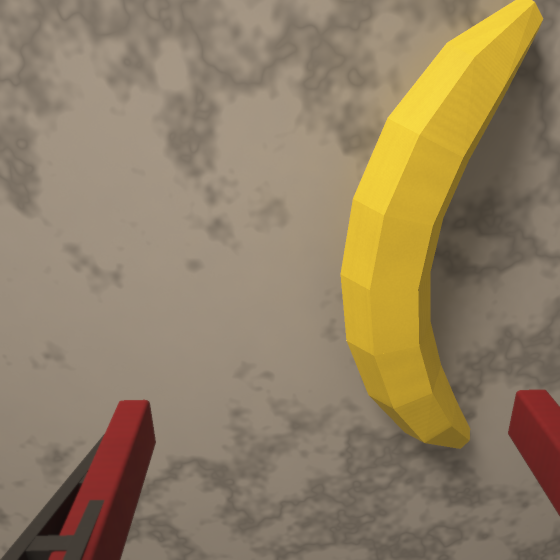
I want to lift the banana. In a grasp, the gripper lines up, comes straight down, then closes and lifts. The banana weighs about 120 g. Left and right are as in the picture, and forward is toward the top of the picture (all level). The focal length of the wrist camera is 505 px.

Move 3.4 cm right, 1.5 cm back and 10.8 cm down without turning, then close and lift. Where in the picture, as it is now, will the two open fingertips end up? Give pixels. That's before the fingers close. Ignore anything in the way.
(300, 274) and (473, 269)

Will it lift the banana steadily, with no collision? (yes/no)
yes

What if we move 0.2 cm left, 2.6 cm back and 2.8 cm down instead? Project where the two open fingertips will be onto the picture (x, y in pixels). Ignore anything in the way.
(178, 430) and (440, 423)

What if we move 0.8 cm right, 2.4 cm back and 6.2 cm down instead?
(225, 355) and (438, 350)
